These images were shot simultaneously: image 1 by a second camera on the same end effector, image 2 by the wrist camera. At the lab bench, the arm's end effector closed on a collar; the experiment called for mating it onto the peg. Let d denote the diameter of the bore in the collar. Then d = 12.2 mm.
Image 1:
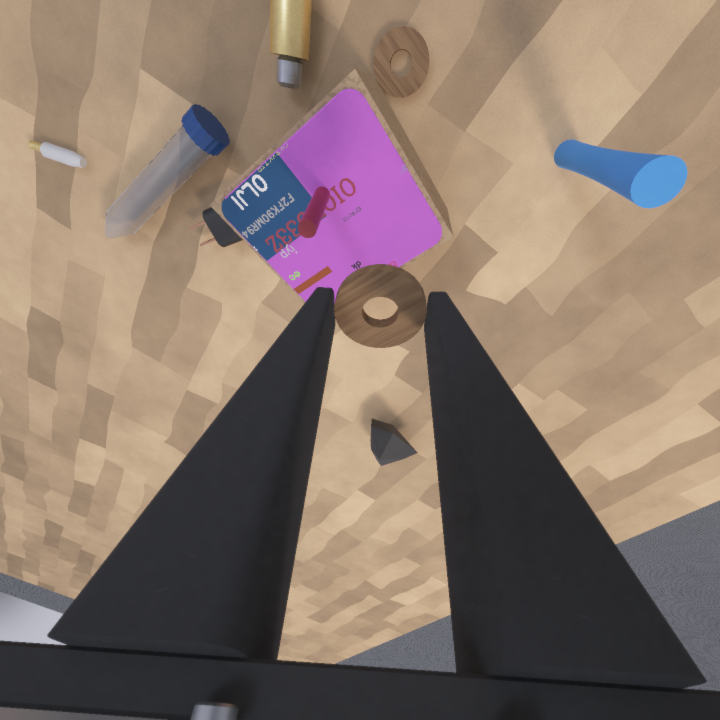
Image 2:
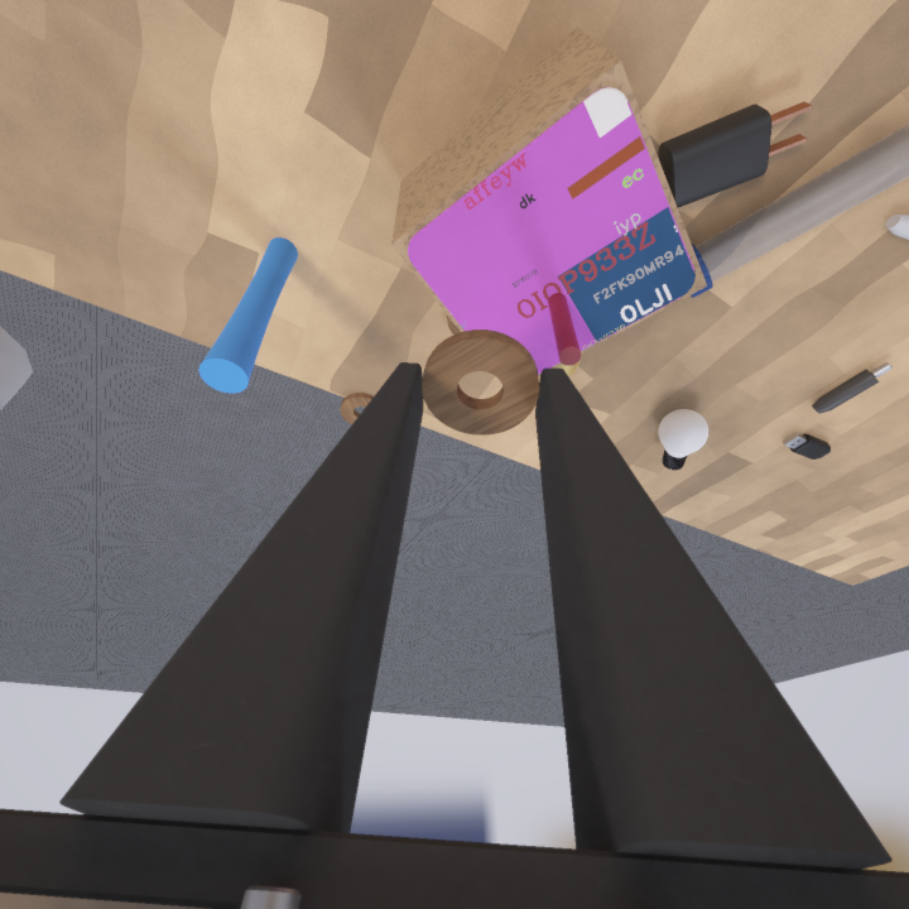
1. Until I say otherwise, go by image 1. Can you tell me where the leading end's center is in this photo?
(380, 304)
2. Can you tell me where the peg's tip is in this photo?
(307, 229)
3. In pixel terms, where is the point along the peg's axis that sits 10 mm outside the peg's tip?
(302, 239)
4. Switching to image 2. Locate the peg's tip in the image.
(570, 356)
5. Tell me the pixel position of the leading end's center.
(480, 380)
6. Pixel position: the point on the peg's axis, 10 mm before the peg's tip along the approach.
(574, 372)
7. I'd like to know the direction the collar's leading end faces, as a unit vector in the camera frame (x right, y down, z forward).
[0.07, -0.67, 0.74]
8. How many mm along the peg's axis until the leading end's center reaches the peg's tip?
34 mm
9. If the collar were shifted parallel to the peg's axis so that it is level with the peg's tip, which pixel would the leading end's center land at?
(483, 321)
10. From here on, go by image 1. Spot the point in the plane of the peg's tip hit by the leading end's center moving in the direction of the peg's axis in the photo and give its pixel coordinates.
(382, 259)
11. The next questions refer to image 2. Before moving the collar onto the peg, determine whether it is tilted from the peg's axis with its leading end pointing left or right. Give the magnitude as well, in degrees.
Right, 0.8°
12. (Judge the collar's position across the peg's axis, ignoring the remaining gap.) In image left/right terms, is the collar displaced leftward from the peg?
Yes
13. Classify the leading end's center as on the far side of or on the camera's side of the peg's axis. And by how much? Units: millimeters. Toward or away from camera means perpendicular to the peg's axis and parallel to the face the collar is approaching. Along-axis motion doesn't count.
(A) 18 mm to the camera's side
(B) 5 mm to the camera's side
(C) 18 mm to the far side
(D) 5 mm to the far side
A
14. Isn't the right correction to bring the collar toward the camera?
No
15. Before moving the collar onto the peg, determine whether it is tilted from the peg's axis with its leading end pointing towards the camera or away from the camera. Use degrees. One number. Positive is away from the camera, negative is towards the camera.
-0.1
